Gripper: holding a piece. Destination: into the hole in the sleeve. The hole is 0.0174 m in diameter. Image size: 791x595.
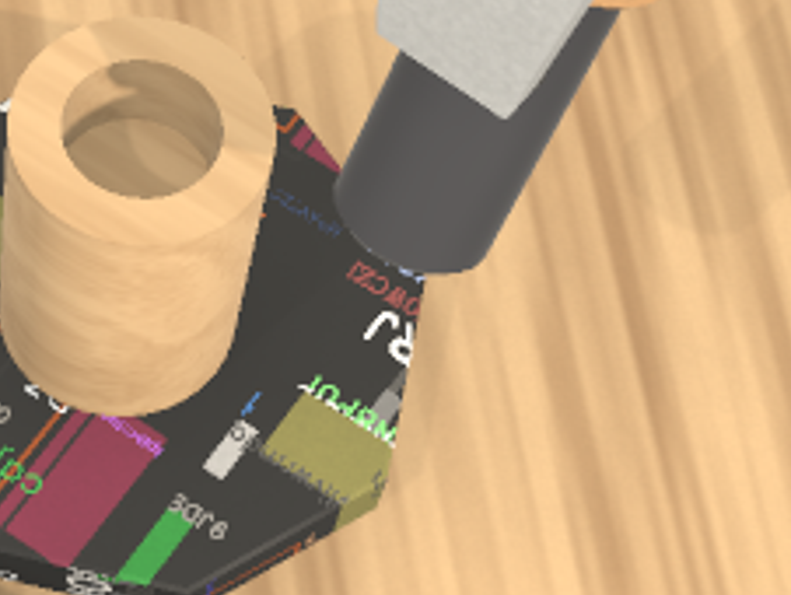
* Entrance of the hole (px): [141, 128]
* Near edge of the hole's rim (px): [124, 196]
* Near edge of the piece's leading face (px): [403, 269]
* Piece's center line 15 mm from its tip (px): [465, 112]
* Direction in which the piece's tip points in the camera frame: [-0.28, 0.67, 0.69]
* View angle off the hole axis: 33°
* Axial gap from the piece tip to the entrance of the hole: 11 mm
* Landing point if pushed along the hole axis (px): [388, 281]
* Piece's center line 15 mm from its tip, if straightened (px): [432, 147]
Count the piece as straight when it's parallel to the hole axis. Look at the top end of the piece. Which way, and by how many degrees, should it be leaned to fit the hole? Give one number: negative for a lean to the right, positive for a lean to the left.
+10°
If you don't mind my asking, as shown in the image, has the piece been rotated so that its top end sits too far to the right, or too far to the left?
Its top end sits 10° too far to the right.
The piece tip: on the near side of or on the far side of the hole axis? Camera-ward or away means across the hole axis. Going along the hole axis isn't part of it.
Near side
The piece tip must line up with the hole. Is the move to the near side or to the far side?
Far side
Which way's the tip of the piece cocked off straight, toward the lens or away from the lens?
Toward
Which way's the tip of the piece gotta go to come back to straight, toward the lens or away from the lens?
Away
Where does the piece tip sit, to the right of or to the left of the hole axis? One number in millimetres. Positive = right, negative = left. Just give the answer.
29
